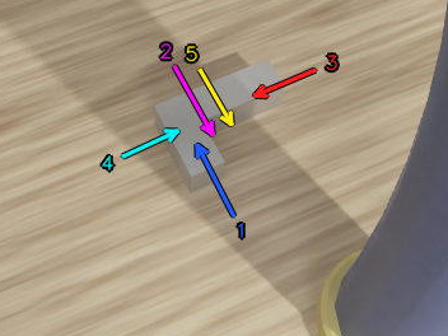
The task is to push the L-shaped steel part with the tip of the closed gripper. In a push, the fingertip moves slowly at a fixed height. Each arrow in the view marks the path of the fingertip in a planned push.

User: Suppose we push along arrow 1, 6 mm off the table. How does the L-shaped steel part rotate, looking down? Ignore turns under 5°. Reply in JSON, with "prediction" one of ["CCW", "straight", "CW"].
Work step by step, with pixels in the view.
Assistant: The push goes from (233, 215) to (197, 145).
In the view, it goes mostly up.
The center of mass is at (212, 119). Projected to the push's height, it's at (211, 125).
The push's line passes left of the center of mass.
Pushing up, left of the center of mass, turns it clockwise.
Answer: {"prediction": "CW"}
